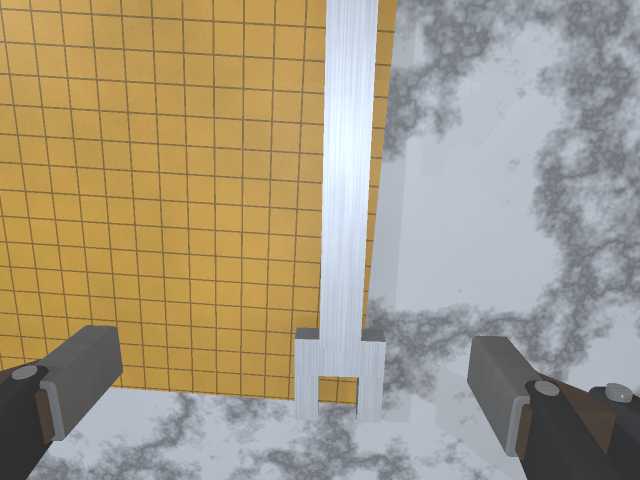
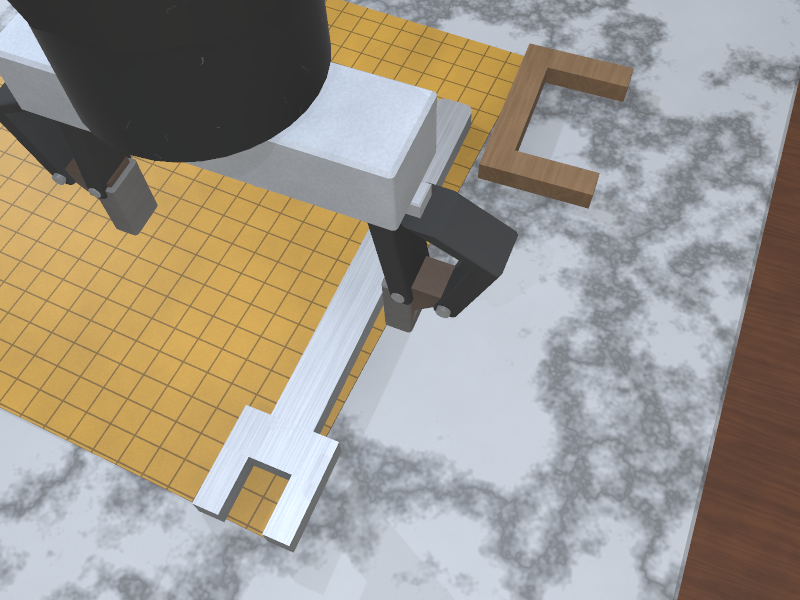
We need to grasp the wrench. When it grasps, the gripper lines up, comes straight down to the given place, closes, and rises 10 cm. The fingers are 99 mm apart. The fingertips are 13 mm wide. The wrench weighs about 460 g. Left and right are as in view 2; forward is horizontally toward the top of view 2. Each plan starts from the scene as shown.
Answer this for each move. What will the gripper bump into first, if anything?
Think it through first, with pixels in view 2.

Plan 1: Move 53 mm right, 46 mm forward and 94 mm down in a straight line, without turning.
Path of the gripper's tip: (266, 261) to (415, 283)
Height above the table: 78 mm to -16 mm
After 98 mm, a finger hits the table at (503, 303).
Answer: The table

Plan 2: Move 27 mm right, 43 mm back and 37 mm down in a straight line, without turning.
Path of the gripper's tip: (266, 261) to (346, 411)
Height above the table: 78 mm to 41 mm
Nothing is in the way.
Answer: Nothing
